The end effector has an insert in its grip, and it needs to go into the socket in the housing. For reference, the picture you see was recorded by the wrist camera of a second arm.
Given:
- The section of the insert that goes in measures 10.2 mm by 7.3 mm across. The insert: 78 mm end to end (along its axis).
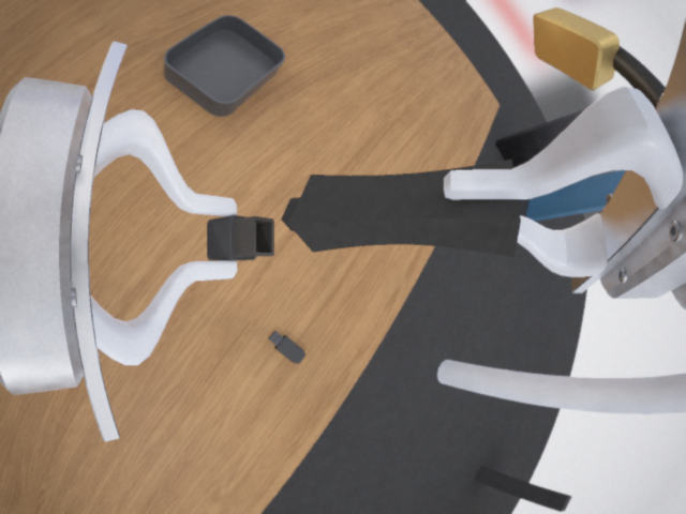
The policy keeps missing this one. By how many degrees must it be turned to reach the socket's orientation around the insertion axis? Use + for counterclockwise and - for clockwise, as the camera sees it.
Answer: 31.0°
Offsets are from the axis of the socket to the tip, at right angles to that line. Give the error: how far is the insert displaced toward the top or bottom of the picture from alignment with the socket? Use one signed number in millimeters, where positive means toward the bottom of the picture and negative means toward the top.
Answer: -7.2 mm
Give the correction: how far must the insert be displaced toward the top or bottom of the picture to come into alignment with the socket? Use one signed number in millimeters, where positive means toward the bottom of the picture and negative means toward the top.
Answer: +7.2 mm
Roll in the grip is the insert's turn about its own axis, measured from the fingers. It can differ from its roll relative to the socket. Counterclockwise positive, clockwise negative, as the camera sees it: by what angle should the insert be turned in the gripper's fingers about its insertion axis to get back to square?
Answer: 10.0°
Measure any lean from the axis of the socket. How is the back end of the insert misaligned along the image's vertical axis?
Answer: Tilted down
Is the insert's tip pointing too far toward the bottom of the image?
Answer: No
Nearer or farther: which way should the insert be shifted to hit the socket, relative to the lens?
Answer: Nearer
